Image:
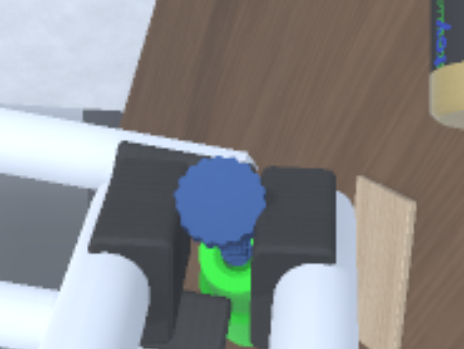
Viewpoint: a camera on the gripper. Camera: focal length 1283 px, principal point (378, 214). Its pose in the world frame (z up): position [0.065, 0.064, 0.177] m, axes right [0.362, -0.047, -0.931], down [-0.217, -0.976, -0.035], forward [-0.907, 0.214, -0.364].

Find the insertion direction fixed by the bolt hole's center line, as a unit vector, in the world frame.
[-0.95, 0.00, -0.31]
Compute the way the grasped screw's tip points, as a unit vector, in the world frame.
[-0.95, 0.00, -0.32]
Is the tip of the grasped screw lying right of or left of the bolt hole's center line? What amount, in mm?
0.0 mm
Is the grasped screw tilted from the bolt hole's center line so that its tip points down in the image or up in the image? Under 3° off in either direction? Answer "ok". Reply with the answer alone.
ok
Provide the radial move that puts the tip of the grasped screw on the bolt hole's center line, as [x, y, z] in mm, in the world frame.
[0.0, 0.5, 0.0]
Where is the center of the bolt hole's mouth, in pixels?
(238, 253)
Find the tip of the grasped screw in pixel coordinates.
(237, 251)
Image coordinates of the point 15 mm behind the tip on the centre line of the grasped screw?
(228, 226)
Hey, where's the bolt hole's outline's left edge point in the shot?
(220, 253)
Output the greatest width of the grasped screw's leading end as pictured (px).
31
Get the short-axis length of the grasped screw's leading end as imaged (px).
30
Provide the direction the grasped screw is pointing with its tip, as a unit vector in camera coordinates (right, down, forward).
[-0.04, 0.22, 0.98]
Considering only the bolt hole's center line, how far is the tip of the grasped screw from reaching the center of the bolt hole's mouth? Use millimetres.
Can't tell exactly from nearly end-on: probably 0 to 15 mm. A look from the side would settle it.
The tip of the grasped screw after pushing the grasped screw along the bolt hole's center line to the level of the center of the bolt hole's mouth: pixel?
(238, 257)
